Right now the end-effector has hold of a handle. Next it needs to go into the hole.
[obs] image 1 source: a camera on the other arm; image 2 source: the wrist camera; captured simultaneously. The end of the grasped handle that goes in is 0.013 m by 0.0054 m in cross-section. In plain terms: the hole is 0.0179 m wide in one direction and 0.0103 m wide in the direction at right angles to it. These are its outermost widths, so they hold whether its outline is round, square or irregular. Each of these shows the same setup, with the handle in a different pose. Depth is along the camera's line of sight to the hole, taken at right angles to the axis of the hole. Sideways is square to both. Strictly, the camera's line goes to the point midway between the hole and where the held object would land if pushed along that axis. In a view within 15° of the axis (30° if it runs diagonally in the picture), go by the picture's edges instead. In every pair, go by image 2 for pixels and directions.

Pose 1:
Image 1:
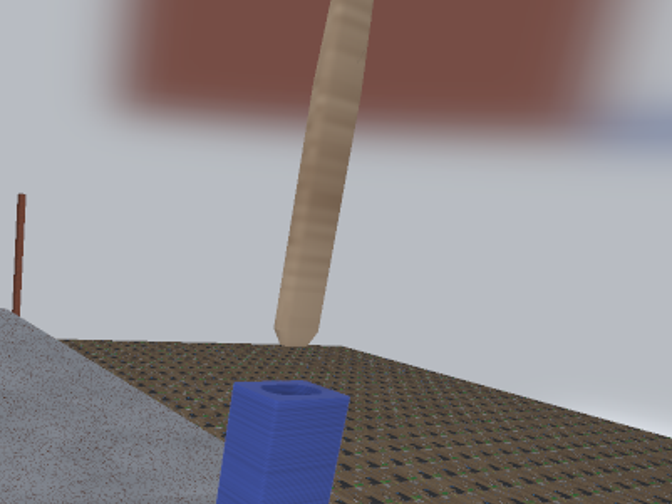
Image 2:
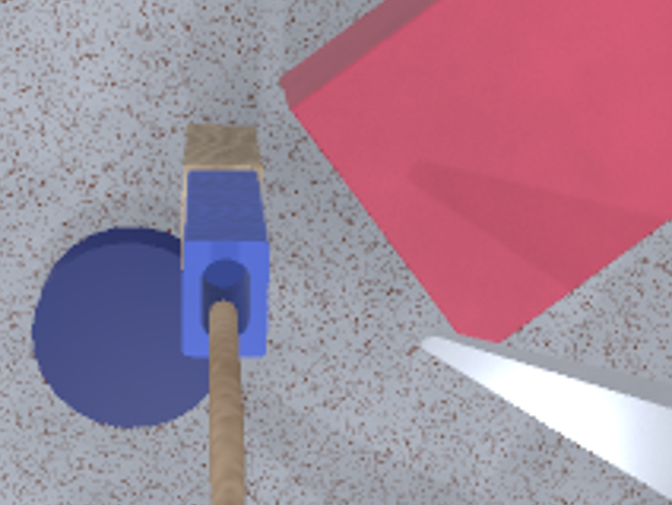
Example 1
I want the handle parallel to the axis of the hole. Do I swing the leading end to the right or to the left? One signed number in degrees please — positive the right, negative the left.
0
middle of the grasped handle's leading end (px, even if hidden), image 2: (222,324)
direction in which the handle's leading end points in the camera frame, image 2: [0.00, -0.28, 0.96]

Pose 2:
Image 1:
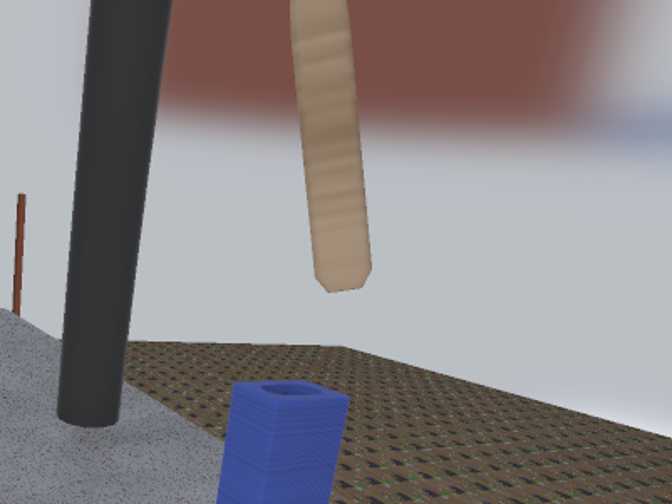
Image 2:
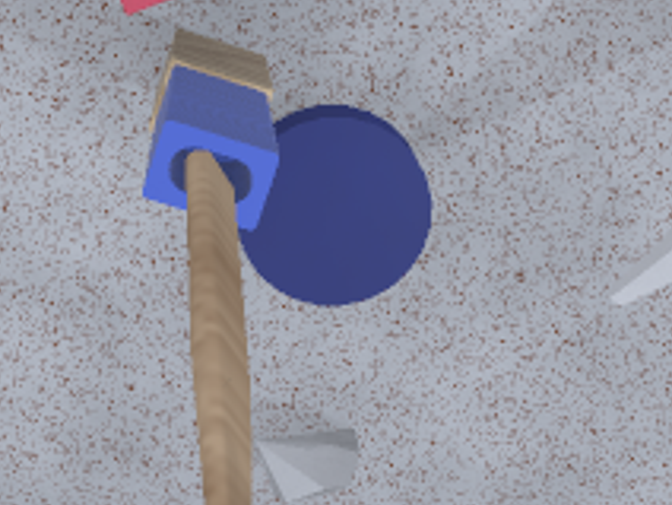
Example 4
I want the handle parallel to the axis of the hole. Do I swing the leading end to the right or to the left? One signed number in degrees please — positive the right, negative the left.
2
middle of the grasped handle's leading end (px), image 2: (209,166)
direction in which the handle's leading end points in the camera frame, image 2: [-0.03, -0.56, 0.83]

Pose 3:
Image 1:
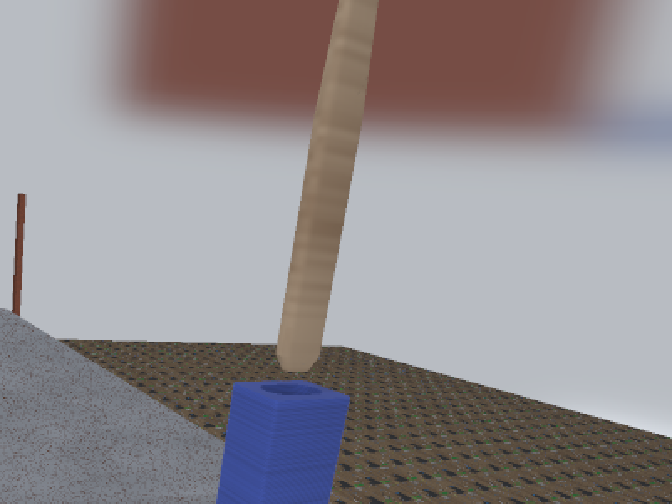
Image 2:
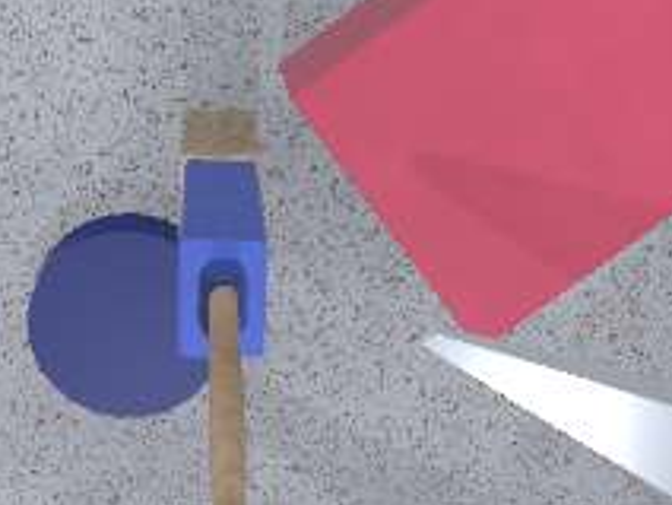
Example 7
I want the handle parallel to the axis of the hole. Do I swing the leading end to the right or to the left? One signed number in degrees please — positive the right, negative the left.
0
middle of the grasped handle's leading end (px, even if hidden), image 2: (223,309)
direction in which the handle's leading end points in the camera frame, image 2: [0.00, -0.31, 0.95]

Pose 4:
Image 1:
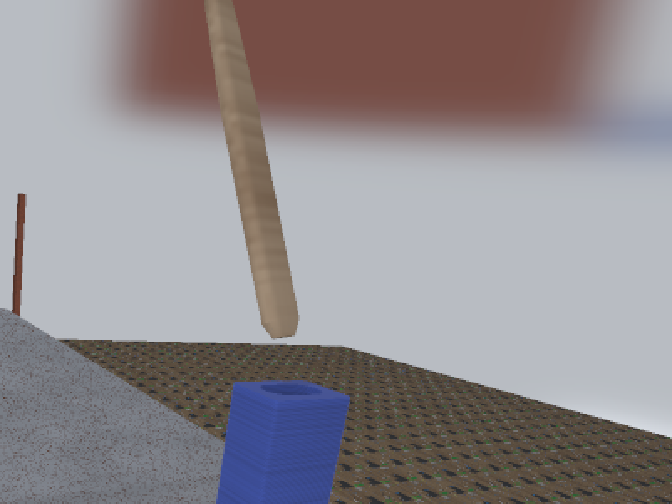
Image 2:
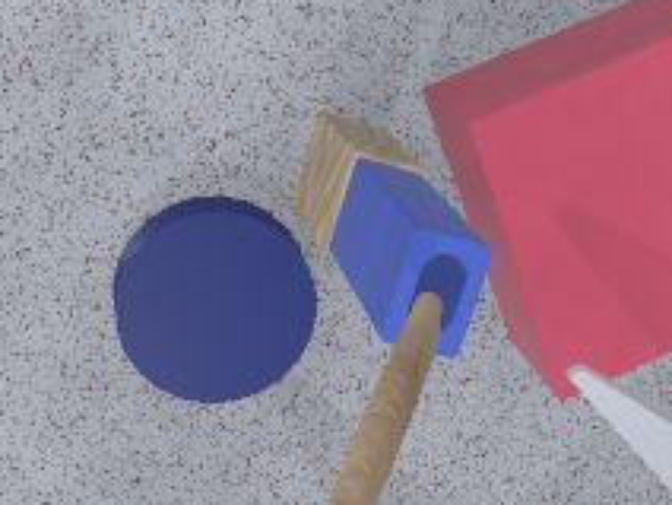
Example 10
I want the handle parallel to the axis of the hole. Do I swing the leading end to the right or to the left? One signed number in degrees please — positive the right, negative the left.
-23
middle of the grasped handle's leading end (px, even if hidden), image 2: (429,316)
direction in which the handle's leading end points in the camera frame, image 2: [0.31, -0.30, 0.90]

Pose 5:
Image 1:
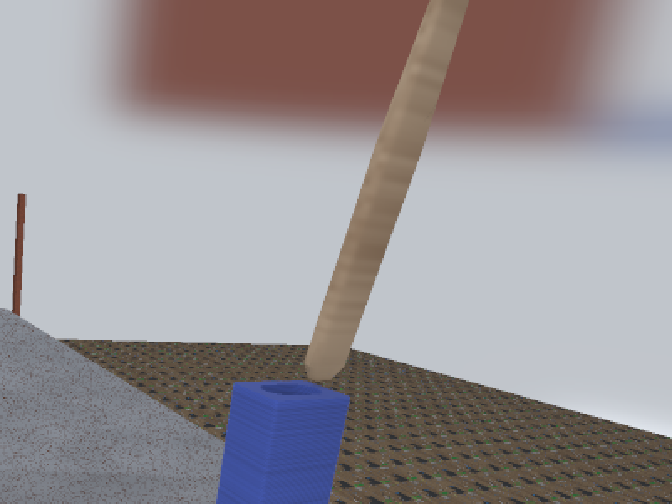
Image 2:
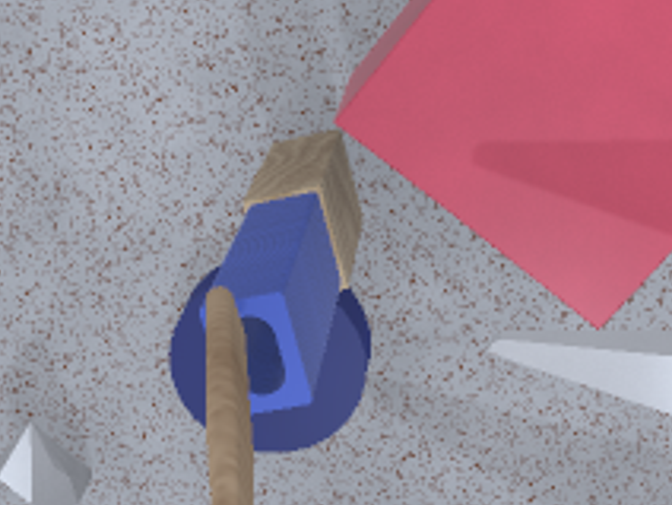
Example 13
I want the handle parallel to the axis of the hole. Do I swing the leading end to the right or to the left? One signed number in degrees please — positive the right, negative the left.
9
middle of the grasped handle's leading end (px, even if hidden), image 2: (225,309)
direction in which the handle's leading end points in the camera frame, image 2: [0.00, -0.31, 0.95]

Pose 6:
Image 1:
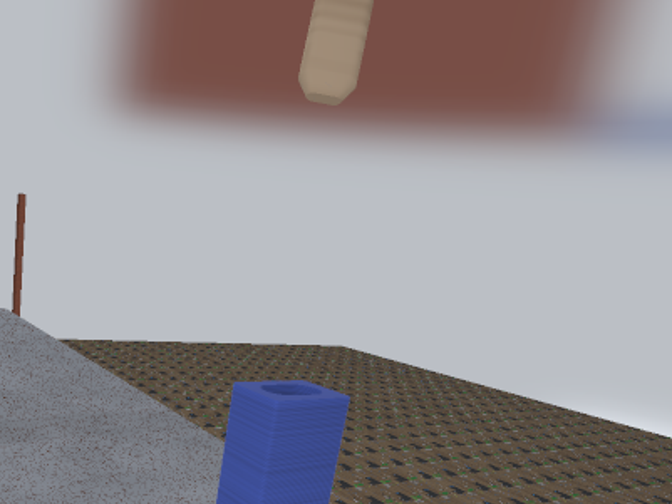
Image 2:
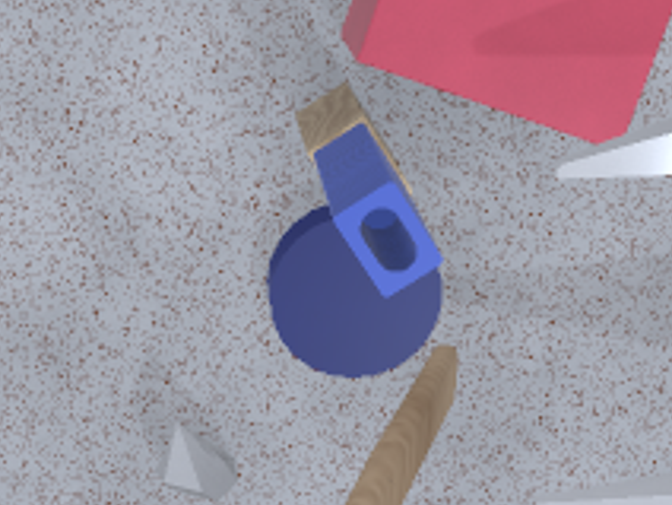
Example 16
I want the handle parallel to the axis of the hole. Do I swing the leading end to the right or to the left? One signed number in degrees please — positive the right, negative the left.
-15
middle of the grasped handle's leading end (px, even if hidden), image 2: (446,369)
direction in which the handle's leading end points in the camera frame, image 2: [0.34, -0.20, 0.92]
